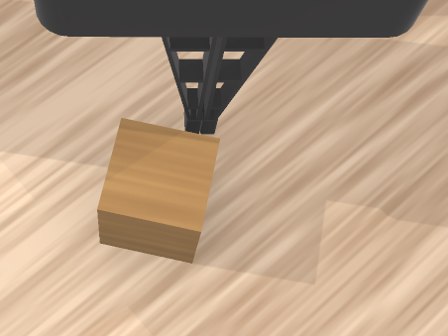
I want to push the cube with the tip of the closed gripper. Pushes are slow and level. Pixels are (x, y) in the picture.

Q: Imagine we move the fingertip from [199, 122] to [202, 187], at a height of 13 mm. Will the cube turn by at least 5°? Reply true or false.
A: true

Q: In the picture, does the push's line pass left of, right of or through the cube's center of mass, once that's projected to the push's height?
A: Right of it

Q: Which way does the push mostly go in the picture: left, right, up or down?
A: down
